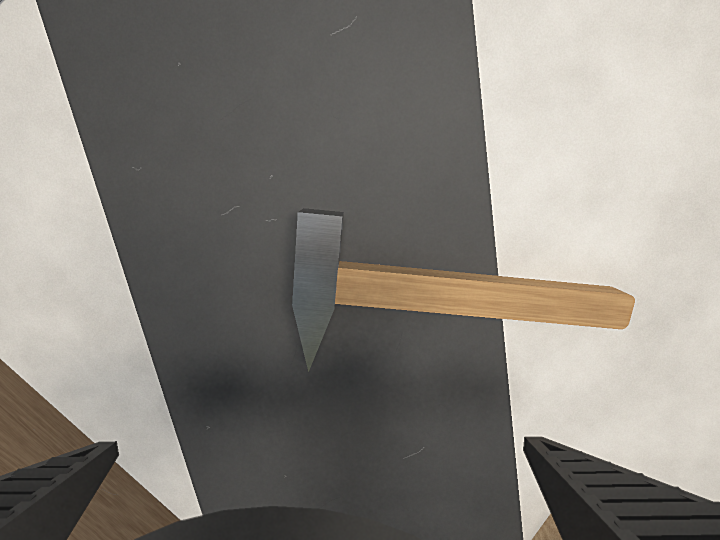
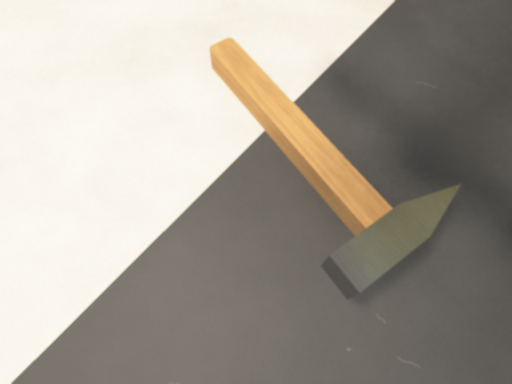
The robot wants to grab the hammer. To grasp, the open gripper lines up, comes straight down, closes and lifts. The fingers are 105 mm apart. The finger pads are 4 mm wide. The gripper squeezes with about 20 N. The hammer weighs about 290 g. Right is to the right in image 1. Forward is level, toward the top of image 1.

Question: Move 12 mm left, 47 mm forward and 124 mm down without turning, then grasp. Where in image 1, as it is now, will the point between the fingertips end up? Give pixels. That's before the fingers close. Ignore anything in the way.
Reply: (317, 213)

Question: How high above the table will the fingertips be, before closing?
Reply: 8 mm

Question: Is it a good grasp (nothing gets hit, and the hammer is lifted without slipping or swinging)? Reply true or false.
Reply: true

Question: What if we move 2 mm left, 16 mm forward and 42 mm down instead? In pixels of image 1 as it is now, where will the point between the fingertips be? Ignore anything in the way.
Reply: (326, 327)

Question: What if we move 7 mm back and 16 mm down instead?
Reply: (326, 430)

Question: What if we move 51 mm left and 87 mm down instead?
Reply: (228, 323)

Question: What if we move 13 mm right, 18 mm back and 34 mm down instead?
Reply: (366, 425)

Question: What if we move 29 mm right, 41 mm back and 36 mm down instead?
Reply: (410, 477)

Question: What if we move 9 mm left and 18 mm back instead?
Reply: (288, 503)

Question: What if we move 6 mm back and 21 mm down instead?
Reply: (327, 417)
